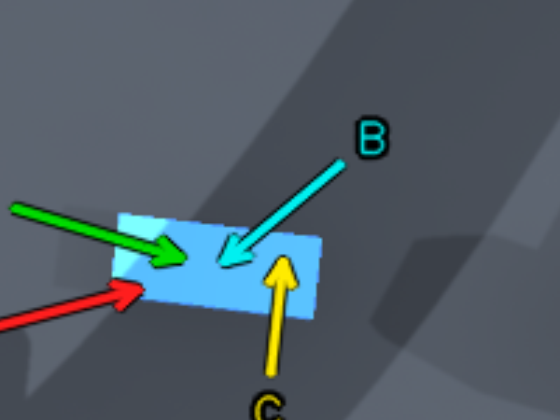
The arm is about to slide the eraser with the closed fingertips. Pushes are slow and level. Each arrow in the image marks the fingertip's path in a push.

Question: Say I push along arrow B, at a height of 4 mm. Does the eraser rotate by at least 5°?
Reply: Yes.
